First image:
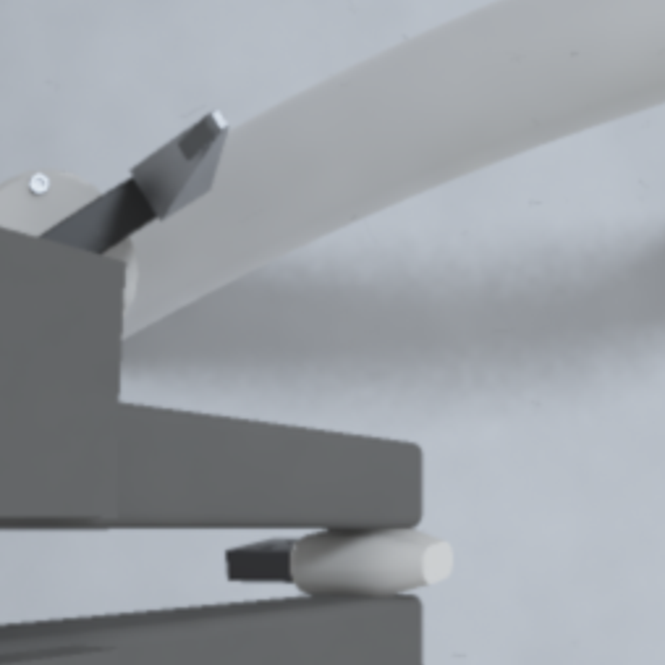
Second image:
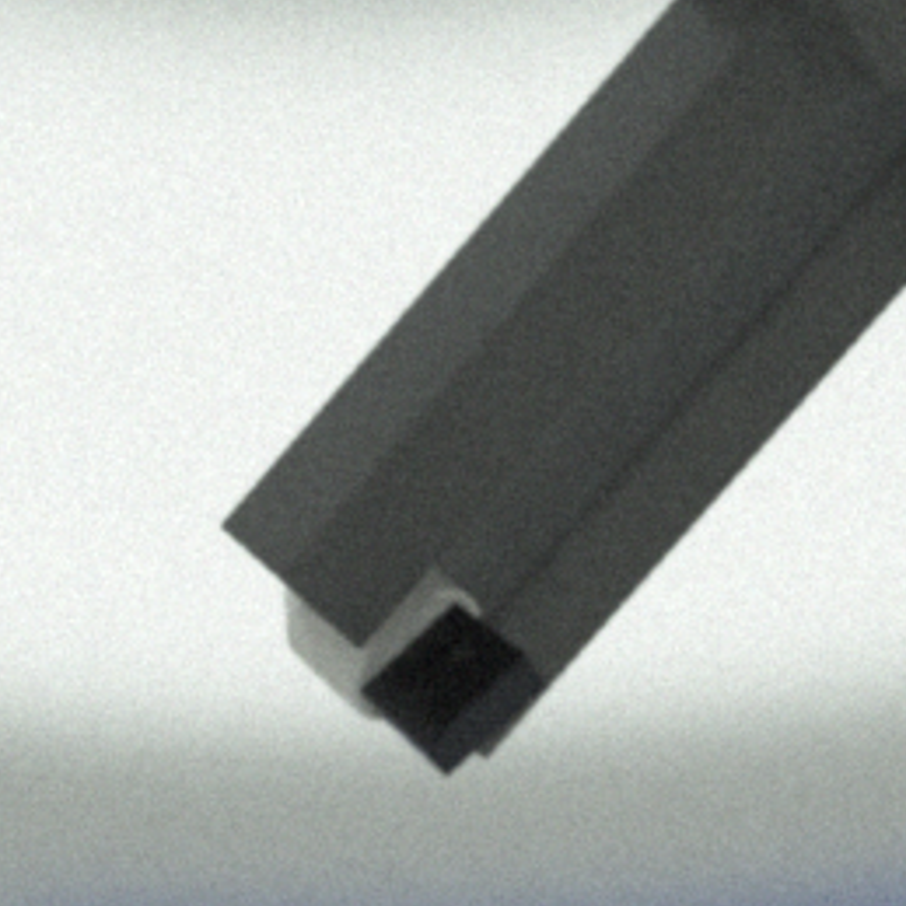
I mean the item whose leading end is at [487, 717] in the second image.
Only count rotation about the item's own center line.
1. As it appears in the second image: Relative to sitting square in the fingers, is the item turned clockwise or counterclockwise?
Clockwise
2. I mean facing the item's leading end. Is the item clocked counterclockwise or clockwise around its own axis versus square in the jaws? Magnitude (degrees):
Clockwise, 8°
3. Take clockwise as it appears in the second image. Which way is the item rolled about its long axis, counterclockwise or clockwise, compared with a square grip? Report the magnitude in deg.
Clockwise, 8°
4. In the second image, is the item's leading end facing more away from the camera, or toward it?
Toward
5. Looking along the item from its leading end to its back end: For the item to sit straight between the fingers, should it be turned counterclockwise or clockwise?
Counterclockwise
